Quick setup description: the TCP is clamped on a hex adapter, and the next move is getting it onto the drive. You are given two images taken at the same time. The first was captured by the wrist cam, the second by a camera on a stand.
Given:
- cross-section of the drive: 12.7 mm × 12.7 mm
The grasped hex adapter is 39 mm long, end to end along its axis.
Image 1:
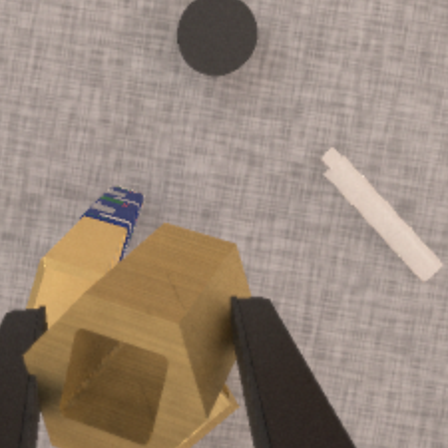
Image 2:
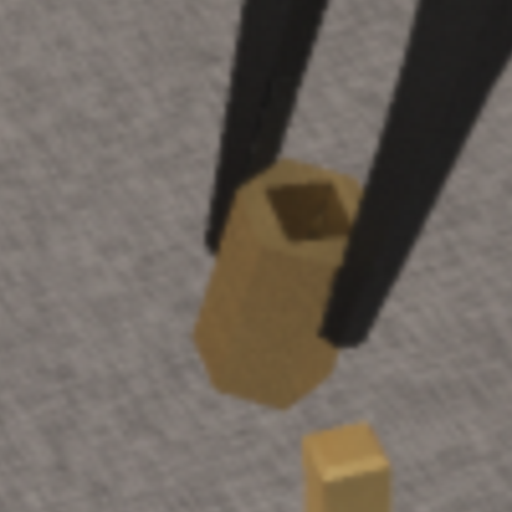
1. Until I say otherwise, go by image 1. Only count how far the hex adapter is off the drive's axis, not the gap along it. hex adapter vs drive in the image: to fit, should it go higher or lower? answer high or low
low
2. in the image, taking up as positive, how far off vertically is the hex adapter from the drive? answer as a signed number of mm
+2.7 mm
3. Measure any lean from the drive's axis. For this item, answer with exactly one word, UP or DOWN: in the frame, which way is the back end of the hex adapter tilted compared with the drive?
DOWN
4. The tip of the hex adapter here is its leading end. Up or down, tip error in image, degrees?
Up 7°
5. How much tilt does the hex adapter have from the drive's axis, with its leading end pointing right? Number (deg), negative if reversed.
15
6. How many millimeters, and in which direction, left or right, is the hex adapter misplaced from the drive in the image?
22.5 mm, right
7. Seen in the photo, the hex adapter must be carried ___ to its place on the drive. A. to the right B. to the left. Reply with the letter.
B
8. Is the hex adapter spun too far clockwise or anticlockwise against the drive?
anticlockwise
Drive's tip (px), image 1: [63, 299]
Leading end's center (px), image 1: [186, 292]
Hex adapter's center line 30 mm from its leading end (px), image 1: [133, 359]
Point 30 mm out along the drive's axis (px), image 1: [35, 343]
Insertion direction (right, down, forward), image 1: [0.00, -0.03, 1.00]
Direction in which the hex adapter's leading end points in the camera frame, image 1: [0.26, -0.15, 0.95]
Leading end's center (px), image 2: [260, 357]
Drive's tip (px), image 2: [346, 444]
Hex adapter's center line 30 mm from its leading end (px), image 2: [298, 246]
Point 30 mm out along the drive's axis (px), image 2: [343, 313]
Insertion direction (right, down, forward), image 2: [0.05, 0.80, 0.60]
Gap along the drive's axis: 6.2 mm
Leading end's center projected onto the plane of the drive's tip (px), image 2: [261, 383]
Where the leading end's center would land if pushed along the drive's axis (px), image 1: [185, 285]
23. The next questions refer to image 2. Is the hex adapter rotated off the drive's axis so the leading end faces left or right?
Left
